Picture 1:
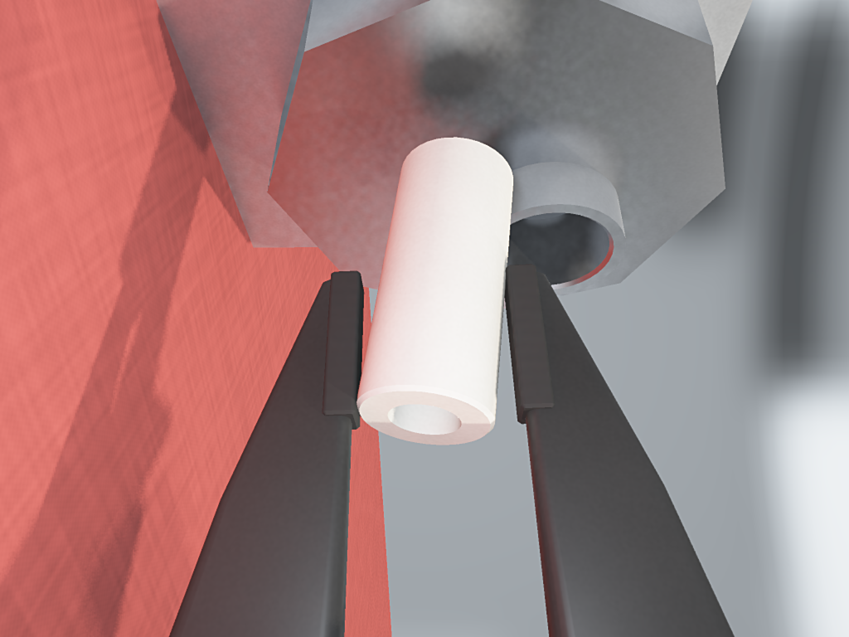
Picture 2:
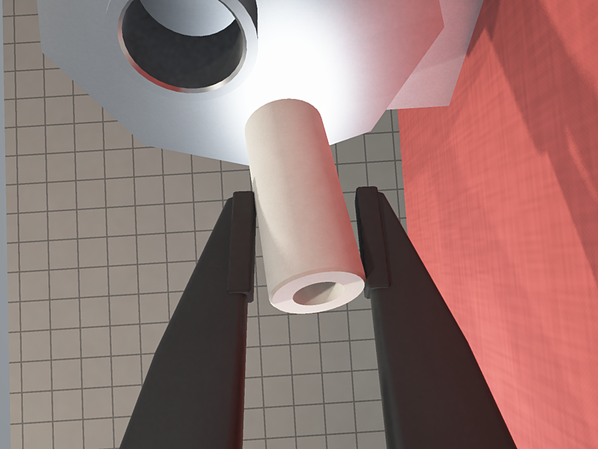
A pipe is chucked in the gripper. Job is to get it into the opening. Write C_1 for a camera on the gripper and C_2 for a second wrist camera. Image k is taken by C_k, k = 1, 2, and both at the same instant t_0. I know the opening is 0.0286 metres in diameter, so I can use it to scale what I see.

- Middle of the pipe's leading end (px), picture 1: (456, 180)
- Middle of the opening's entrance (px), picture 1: (548, 254)
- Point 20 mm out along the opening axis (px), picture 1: (556, 325)
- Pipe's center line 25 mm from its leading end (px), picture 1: (443, 280)
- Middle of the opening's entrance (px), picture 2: (183, 44)
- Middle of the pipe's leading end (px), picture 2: (283, 129)
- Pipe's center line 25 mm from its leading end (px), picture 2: (298, 197)
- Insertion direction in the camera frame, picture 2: [-0.06, -0.85, 0.53]
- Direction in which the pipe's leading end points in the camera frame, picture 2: [-0.17, -0.83, 0.53]
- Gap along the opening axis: 2.5 mm
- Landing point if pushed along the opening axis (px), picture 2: (283, 122)
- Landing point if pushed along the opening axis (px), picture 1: (456, 171)
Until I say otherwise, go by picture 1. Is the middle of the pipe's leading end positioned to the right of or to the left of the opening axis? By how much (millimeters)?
Left, 19.1 mm
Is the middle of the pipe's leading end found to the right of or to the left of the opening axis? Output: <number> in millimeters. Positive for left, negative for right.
19.1
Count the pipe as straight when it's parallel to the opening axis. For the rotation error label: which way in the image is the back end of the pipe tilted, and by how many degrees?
Left, 6°
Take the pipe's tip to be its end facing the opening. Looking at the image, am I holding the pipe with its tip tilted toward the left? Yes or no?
No
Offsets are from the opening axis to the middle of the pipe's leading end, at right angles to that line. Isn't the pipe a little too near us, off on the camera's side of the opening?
Yes
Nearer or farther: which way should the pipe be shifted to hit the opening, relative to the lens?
Farther
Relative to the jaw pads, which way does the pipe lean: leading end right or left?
Right
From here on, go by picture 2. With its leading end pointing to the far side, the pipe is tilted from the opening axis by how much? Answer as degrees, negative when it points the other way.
1
